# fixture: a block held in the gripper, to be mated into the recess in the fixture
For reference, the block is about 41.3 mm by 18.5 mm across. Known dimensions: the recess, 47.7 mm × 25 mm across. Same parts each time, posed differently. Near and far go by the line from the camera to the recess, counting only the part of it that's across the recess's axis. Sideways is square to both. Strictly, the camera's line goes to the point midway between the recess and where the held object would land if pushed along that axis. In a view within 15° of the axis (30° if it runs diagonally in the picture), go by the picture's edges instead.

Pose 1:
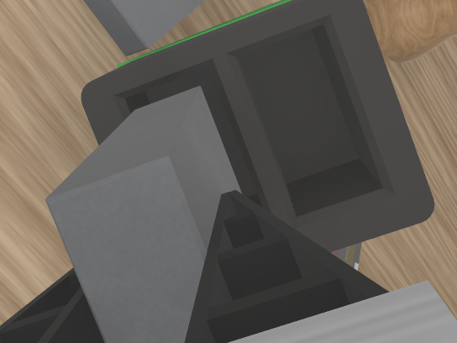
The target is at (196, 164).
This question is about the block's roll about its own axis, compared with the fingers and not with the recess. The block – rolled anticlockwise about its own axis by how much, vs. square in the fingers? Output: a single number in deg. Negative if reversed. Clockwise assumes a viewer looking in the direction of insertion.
0.0
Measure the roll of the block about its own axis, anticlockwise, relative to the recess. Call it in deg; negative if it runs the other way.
0.0
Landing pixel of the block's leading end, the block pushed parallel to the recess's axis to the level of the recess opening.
(196, 164)

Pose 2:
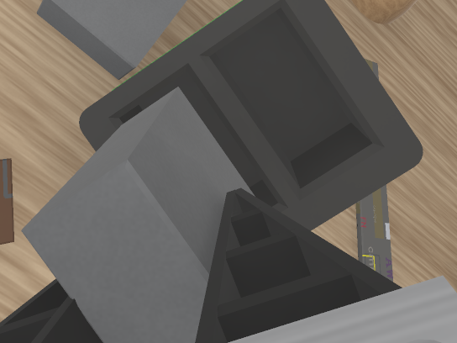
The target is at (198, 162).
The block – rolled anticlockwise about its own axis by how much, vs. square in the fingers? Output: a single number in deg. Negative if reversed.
13.7
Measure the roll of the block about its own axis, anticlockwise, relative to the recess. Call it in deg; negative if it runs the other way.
0.0
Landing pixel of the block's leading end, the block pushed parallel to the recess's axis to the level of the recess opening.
(198, 154)

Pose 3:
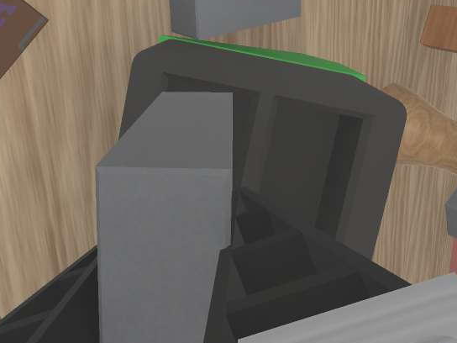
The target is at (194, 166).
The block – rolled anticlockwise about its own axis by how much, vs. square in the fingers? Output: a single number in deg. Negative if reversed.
-20.8
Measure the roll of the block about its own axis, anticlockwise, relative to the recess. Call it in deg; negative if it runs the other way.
11.2
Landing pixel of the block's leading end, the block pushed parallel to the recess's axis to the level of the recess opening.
(200, 153)

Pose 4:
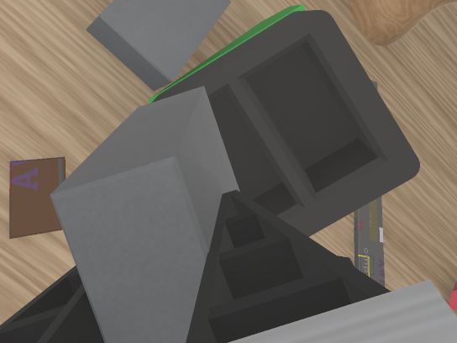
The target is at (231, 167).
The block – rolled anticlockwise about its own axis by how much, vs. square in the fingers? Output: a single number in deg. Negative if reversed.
-2.3
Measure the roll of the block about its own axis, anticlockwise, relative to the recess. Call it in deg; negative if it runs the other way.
-13.4
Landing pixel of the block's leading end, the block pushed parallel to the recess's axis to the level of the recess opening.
(203, 132)

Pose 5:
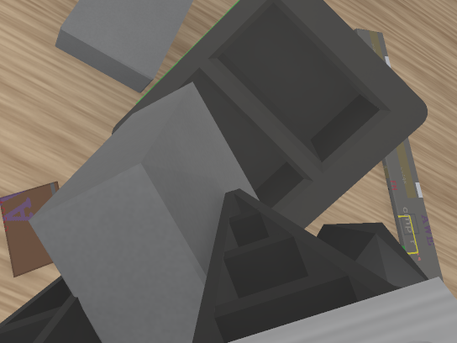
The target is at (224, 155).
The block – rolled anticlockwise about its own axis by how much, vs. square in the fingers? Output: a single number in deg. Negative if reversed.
8.1
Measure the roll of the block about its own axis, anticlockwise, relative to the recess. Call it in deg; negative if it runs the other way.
-16.1
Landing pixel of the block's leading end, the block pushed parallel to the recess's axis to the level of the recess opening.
(207, 136)

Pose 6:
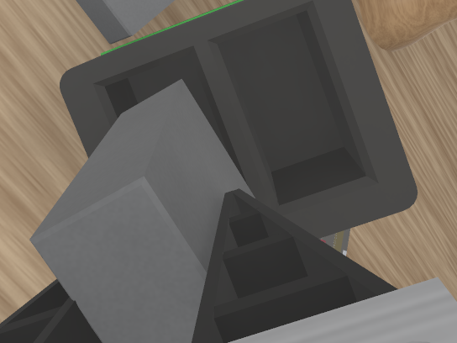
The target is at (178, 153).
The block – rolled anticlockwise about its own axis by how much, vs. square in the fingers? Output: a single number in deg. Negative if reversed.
9.6
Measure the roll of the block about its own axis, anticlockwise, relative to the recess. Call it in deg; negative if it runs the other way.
9.6
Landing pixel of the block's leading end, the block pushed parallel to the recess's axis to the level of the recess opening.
(192, 158)

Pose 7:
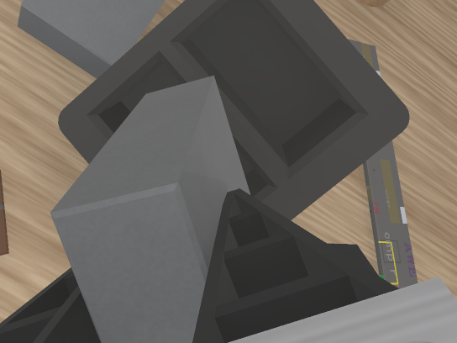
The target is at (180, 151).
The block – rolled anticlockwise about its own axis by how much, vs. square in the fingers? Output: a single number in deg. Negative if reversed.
-4.4
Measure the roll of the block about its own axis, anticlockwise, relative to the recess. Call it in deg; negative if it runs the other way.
-24.9
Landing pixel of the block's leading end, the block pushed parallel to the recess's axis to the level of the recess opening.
(206, 146)

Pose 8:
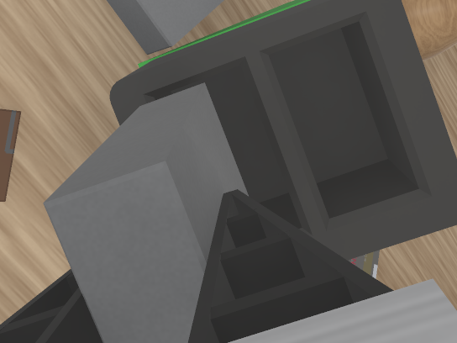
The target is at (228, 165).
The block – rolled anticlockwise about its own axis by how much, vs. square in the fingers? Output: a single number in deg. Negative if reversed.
0.0
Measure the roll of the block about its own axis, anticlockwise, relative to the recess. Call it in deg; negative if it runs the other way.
0.0
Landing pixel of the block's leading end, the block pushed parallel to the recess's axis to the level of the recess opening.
(200, 164)
